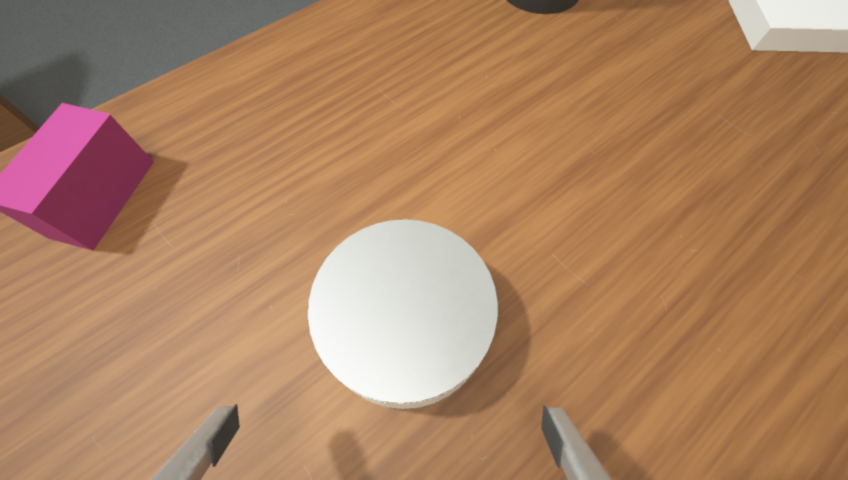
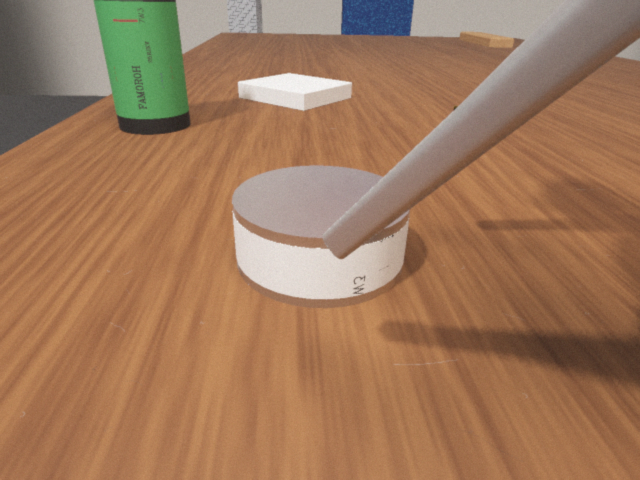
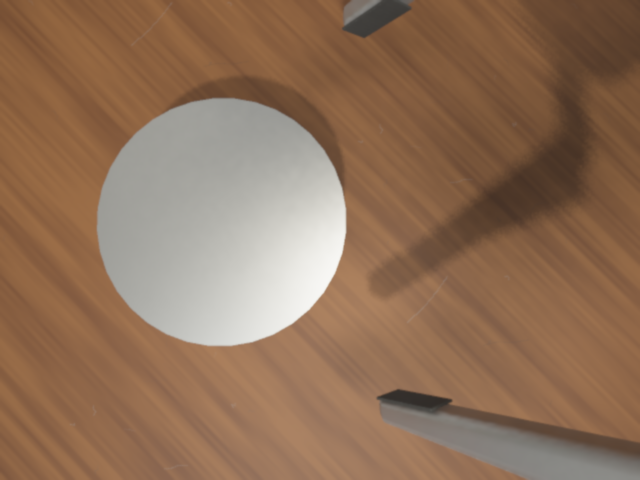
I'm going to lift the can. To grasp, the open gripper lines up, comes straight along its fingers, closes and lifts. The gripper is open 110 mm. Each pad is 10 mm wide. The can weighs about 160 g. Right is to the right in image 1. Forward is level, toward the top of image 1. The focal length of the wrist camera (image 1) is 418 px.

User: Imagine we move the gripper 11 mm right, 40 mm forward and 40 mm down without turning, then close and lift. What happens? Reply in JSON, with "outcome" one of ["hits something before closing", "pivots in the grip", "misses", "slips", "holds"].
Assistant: {"outcome": "holds"}
